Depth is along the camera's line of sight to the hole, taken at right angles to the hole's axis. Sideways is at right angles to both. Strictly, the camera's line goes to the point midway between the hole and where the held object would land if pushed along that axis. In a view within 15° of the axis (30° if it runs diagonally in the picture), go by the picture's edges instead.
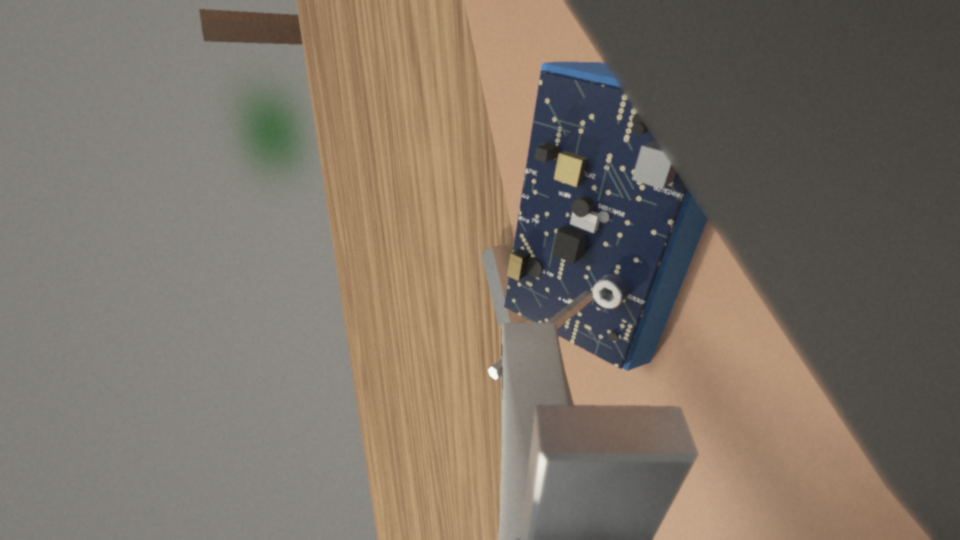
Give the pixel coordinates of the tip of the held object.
(588, 295)
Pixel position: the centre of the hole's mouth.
(606, 295)
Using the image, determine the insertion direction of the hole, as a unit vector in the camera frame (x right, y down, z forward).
[0.61, -0.38, 0.69]
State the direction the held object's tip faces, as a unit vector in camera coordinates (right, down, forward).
[0.70, -0.45, 0.55]
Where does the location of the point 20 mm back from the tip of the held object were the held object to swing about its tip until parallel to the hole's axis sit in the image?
(556, 323)
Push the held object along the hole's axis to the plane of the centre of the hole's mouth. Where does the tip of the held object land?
(601, 283)
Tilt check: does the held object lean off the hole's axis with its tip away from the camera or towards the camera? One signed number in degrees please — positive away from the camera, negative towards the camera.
-10
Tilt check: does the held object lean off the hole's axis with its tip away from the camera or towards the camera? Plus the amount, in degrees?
10° towards
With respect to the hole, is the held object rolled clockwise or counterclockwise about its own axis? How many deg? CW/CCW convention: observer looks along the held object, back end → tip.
0°
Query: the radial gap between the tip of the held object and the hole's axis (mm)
4.2
